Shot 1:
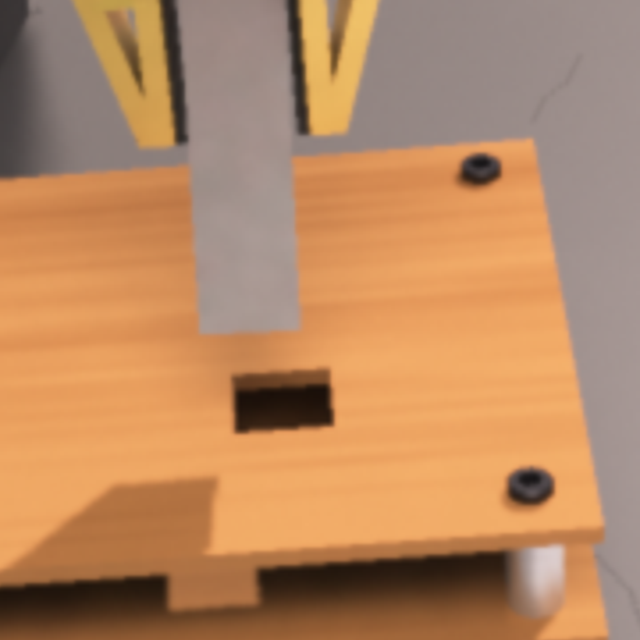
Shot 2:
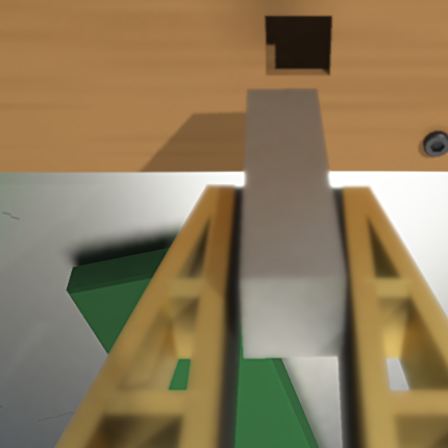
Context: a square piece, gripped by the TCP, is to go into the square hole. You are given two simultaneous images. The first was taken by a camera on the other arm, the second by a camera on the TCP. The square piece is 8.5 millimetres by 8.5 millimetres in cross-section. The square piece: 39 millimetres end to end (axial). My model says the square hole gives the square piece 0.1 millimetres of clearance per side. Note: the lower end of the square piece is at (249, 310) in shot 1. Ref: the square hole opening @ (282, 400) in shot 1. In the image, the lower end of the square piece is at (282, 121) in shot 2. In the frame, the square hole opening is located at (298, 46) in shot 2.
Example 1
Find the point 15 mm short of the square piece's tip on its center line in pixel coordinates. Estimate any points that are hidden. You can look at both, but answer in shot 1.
(240, 148)
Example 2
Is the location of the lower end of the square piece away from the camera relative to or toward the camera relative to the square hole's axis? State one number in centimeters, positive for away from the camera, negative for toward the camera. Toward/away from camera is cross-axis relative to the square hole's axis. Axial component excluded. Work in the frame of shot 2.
0.4
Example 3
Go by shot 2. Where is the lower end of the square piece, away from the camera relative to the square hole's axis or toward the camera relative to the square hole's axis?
Away
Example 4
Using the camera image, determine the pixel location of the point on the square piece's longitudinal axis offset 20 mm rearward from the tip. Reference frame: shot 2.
(286, 204)
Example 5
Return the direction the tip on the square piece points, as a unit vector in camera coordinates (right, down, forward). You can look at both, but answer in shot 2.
[-0.03, -0.56, 0.83]
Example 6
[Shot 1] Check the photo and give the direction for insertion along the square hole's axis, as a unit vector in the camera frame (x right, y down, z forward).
[0.09, 0.89, 0.45]
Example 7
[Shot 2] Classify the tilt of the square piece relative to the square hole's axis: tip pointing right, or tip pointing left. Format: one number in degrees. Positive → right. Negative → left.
-2
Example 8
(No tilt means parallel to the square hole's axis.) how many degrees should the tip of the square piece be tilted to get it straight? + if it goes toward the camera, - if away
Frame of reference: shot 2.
+8°
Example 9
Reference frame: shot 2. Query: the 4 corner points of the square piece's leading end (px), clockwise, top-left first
(246, 89), (317, 88), (315, 151), (249, 152)
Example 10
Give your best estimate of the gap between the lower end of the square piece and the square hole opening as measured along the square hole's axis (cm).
1.2
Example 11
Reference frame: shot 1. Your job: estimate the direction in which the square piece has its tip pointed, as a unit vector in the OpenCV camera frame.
[0.06, 0.95, 0.32]
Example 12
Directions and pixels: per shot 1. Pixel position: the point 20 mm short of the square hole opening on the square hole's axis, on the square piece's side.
(265, 208)
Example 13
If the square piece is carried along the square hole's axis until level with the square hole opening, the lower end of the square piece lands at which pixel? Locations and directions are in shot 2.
(282, 70)
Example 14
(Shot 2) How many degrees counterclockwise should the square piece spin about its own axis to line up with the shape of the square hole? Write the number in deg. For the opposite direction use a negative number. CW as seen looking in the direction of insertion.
0
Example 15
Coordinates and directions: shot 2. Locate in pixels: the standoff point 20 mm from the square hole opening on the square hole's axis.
(299, 132)
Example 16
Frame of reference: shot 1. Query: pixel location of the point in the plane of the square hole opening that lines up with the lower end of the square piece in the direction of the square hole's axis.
(260, 426)
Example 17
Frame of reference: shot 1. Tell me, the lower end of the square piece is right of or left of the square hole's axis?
Left
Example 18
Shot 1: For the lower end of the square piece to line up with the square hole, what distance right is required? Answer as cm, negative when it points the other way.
0.2
